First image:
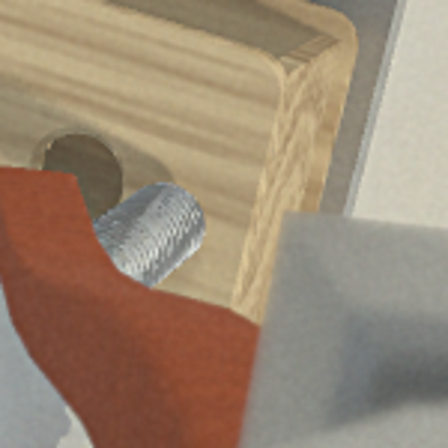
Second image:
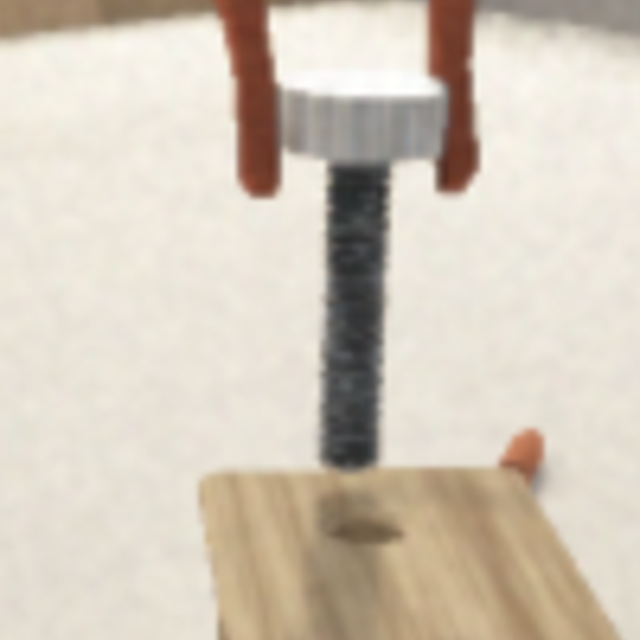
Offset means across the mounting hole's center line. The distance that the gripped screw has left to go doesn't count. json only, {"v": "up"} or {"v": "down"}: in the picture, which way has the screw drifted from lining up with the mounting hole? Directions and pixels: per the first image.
{"v": "down"}
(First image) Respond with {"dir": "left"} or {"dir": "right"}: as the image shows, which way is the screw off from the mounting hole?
{"dir": "right"}
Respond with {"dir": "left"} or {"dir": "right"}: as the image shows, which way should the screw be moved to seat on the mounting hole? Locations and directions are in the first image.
{"dir": "left"}
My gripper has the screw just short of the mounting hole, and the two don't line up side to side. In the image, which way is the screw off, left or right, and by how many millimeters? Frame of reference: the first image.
Right, 13.7 mm
